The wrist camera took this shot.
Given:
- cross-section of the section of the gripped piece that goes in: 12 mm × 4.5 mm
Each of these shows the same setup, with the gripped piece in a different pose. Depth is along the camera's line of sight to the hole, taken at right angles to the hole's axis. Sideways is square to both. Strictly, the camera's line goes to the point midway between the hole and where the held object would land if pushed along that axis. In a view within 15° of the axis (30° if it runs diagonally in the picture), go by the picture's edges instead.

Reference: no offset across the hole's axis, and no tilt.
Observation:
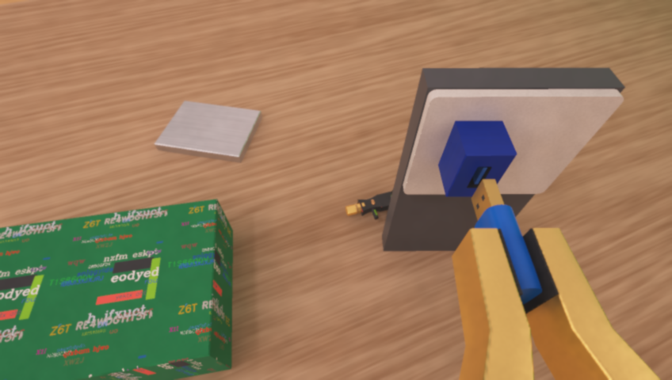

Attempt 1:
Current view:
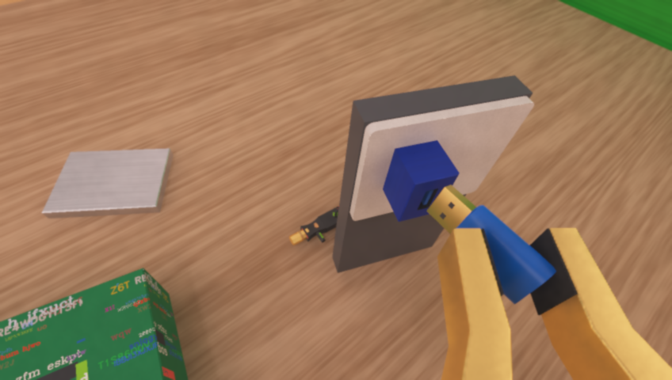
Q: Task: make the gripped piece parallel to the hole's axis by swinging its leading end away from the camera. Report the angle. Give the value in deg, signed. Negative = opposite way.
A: +10

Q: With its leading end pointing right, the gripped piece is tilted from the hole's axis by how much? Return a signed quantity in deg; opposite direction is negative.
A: -16

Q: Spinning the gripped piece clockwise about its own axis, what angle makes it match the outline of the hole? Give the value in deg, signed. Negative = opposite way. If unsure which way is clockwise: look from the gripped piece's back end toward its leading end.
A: -21

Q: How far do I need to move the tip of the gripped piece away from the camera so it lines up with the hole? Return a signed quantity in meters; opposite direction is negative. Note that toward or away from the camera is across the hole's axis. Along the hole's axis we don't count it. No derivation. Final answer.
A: +0.0052

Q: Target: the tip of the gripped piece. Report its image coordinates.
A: (438, 197)

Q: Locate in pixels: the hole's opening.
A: (427, 199)
